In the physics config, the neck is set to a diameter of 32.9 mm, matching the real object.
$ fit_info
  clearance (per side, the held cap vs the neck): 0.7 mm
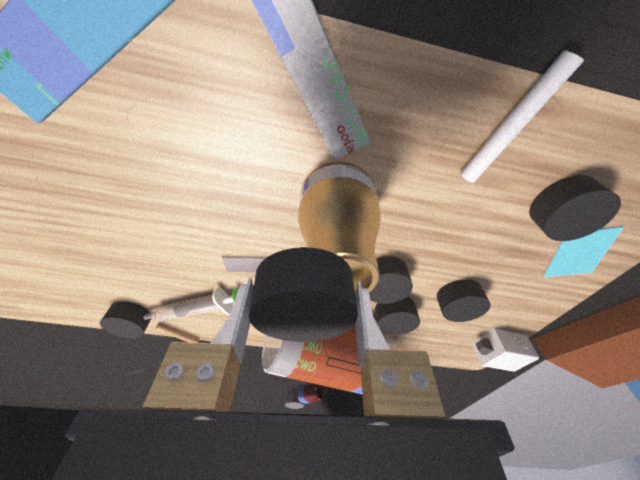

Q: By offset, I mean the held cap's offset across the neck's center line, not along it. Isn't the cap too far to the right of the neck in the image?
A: No

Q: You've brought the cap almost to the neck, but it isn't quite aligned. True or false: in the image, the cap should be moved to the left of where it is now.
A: False

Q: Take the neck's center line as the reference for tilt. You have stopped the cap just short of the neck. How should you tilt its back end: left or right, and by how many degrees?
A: Left, 3°

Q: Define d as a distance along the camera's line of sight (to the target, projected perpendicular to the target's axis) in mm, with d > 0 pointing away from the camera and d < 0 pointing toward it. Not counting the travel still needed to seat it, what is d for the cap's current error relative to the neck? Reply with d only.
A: -14

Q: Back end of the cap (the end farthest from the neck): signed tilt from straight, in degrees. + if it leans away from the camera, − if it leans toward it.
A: 5°
